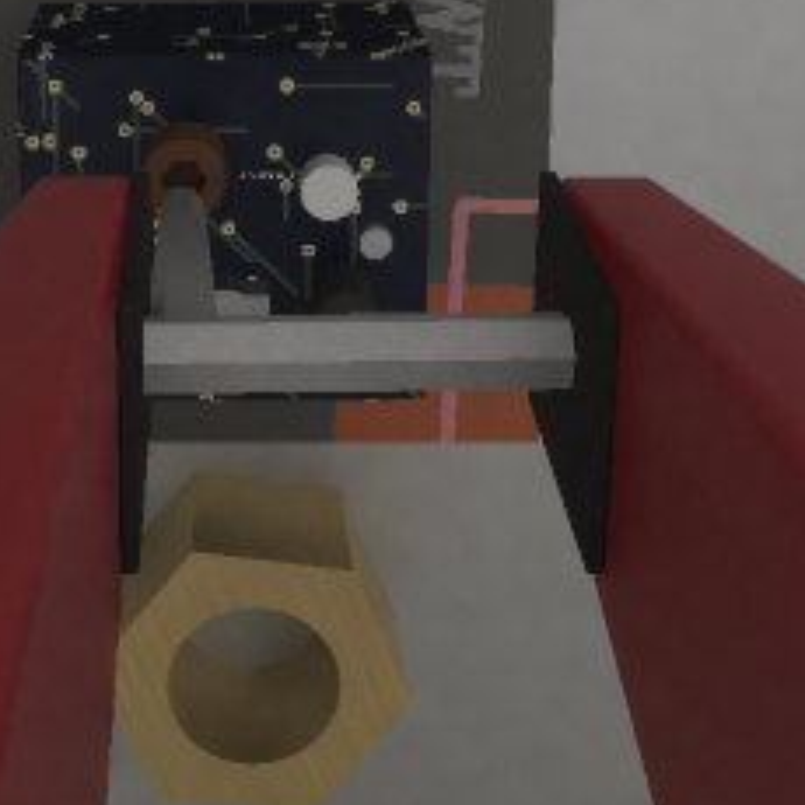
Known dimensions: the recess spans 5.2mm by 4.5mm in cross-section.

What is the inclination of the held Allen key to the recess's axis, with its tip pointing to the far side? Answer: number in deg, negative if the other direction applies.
14

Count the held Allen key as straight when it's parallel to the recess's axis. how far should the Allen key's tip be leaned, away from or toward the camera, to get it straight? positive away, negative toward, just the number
-14°

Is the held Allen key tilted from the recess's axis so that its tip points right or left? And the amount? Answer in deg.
0°

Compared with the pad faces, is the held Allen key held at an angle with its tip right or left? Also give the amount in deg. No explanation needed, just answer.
2° left
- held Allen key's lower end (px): (182, 207)
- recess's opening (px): (183, 181)
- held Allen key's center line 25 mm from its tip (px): (182, 243)
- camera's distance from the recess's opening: 17.9 cm
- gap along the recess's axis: 8.2 mm
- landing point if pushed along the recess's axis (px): (183, 179)
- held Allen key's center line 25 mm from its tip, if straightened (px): (176, 311)
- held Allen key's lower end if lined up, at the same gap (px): (182, 208)
